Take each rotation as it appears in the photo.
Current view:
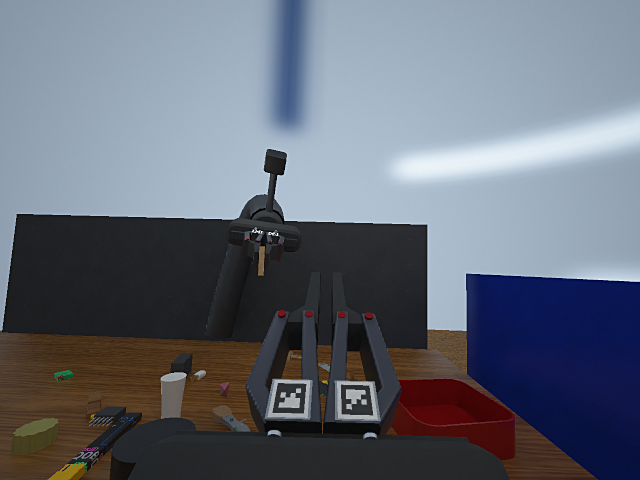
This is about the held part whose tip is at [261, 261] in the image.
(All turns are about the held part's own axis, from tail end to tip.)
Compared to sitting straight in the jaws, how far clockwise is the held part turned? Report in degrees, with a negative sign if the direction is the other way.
-5

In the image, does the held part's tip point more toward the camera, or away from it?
Toward
